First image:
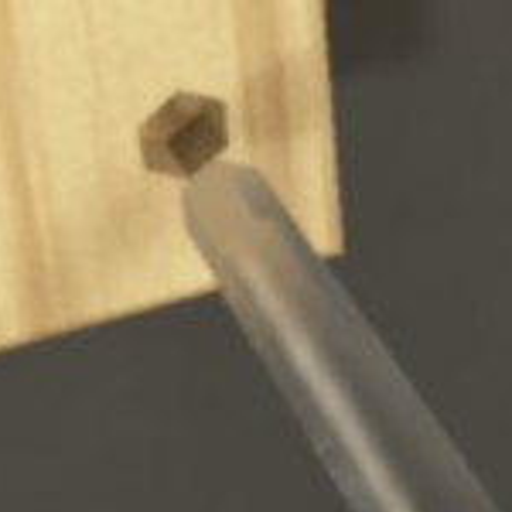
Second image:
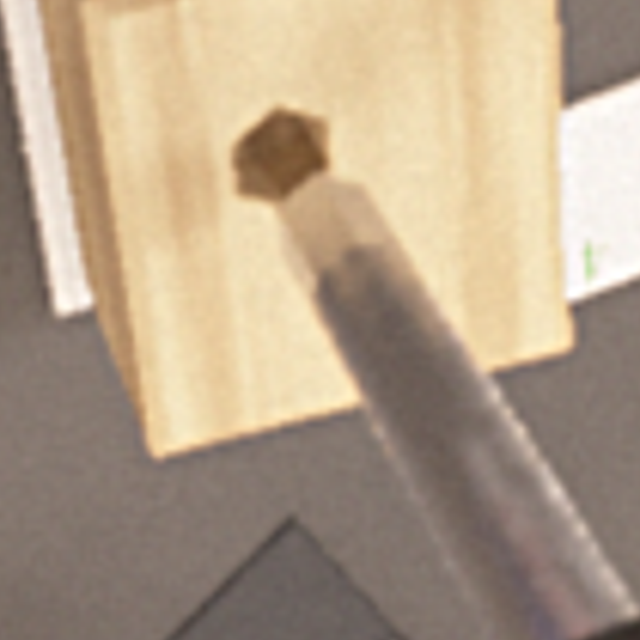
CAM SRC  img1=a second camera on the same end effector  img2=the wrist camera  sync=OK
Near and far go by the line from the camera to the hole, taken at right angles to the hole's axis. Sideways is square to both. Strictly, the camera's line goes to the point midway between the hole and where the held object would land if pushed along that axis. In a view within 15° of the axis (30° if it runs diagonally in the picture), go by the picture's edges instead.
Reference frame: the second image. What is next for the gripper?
It's lined up and straight, so slide it straight in.
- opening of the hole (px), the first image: (184, 137)
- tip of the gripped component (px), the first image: (219, 197)
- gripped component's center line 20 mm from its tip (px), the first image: (310, 336)
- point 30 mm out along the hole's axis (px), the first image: (316, 339)
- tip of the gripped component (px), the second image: (320, 216)
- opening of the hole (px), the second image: (281, 158)
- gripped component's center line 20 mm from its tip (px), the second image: (415, 377)
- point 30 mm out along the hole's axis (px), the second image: (417, 388)
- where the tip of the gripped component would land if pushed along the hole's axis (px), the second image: (282, 153)
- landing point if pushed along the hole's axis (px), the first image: (183, 141)
